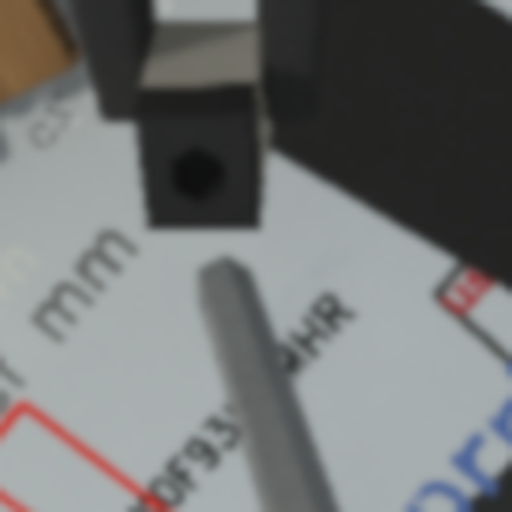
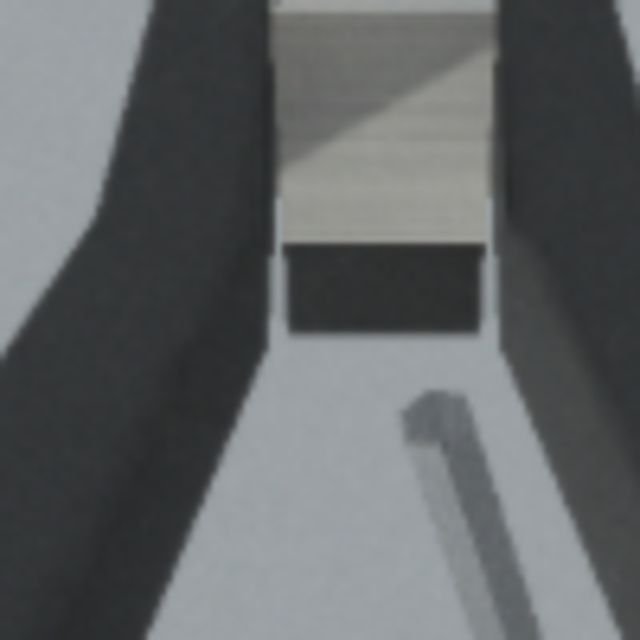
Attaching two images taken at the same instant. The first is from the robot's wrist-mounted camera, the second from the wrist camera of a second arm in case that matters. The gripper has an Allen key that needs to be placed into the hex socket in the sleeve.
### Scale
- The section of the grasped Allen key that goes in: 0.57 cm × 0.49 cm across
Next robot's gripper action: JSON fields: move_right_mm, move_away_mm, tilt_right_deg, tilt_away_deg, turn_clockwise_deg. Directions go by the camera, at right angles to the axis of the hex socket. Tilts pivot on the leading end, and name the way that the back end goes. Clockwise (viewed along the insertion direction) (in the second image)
{"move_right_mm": -3.5, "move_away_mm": -2.2, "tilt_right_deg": -13, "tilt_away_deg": 0, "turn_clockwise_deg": -8}
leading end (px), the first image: [222, 281]
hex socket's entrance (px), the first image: [198, 175]
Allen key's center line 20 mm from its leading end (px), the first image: [261, 396]
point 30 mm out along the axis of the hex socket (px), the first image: [169, 333]
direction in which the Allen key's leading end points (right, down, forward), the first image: [-0.25, -0.64, 0.73]
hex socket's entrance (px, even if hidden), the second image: [383, 263]
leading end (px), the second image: [434, 416]
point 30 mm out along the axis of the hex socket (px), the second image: [383, 551]
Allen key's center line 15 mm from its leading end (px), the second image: [477, 544]
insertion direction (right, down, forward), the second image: [0.00, -0.76, -0.65]
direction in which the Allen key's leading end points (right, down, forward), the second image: [-0.23, -0.75, -0.62]
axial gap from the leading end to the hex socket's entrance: 17 mm
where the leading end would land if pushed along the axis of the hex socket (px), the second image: [439, 239]
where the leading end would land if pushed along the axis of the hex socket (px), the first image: [234, 195]
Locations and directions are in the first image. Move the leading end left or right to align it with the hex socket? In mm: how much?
4 mm left
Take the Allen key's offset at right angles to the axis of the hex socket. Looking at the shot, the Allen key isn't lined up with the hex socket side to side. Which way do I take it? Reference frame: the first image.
Left
